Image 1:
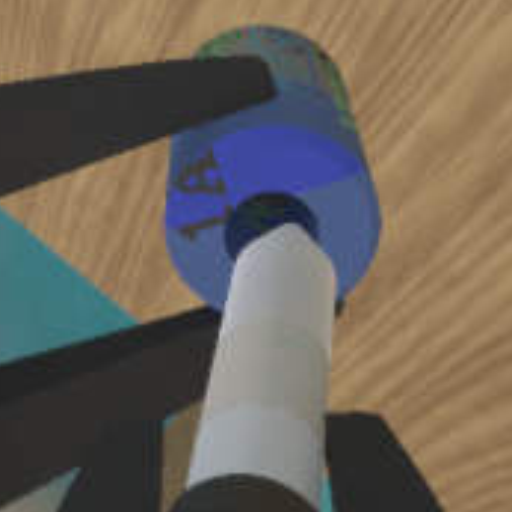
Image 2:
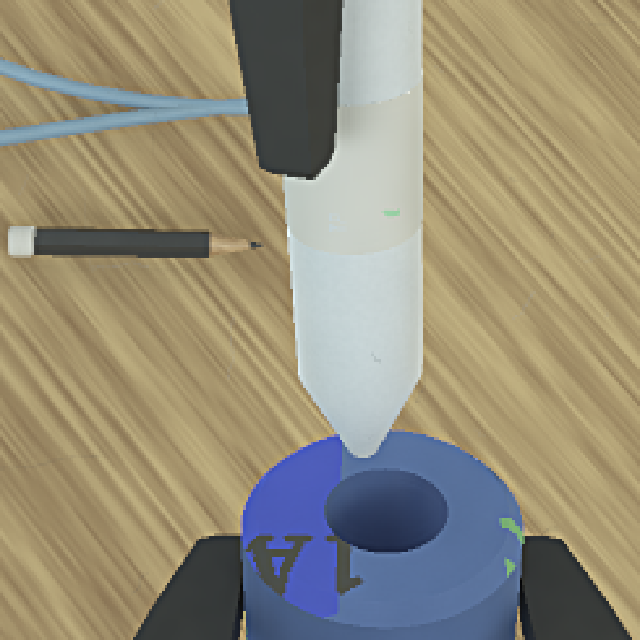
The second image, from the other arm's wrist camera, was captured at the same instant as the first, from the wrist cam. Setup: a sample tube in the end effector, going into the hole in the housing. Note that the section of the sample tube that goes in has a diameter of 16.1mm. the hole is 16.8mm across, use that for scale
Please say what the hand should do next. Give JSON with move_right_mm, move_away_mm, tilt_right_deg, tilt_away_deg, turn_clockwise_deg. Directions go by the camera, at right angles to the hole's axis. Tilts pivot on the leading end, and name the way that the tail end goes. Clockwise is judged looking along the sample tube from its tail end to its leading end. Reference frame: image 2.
{"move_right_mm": 3.2, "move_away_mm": -3.9, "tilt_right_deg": 2, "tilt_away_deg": 8, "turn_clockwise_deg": 0}
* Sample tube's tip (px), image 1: [290, 233]
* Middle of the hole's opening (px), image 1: [271, 235]
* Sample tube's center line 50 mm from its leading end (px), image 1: [263, 426]
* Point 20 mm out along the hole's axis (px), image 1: [278, 297]
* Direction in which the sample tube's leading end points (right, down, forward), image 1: [0.12, -0.28, 0.95]
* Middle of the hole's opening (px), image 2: [386, 508]
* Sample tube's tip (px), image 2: [363, 447]
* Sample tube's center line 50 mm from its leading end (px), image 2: [351, 123]
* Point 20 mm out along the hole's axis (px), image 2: [388, 384]
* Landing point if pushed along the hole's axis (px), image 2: [362, 489]
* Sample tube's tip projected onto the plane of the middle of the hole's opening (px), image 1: [288, 213]
